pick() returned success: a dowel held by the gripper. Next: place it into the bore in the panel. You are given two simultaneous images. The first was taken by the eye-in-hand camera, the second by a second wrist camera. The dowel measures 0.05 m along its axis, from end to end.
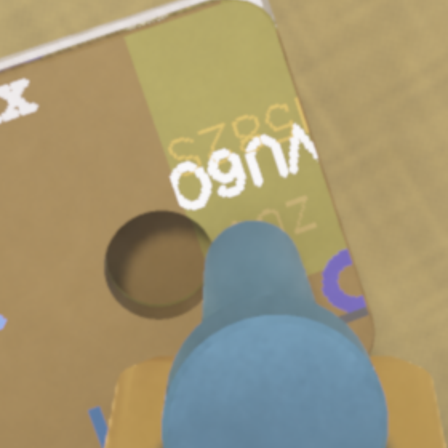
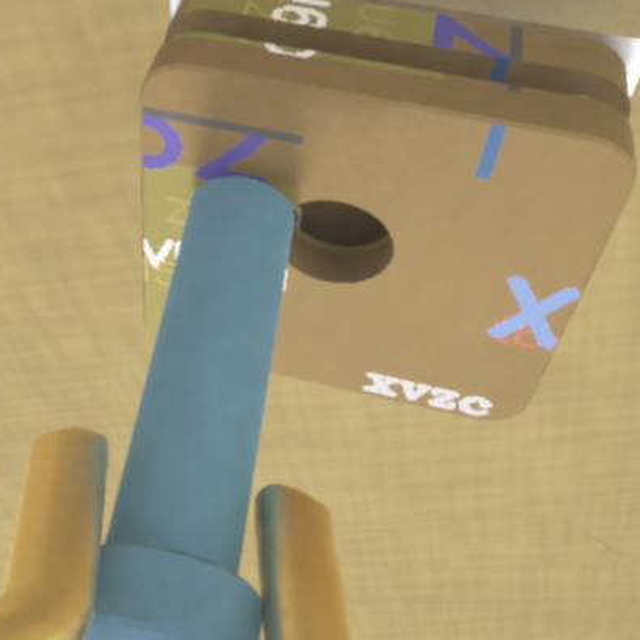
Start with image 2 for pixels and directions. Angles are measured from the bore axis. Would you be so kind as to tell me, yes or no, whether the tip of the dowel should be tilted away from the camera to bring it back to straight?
Yes
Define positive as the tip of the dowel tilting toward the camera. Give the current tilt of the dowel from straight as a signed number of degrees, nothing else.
3
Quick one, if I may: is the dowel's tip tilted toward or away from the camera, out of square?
Toward
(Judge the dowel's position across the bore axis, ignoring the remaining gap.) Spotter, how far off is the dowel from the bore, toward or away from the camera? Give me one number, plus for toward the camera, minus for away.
+3.2 mm
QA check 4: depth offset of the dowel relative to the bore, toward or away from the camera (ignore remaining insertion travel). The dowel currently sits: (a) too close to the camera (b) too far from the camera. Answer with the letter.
a
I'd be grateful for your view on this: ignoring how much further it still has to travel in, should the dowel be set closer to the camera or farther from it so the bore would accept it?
farther
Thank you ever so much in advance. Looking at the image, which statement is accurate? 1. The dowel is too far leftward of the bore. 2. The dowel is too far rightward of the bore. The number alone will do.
1
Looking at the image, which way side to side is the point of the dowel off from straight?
Left
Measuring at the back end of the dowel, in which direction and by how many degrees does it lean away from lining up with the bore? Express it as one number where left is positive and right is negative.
-4°
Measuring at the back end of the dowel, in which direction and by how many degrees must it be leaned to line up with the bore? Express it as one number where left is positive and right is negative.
+4°
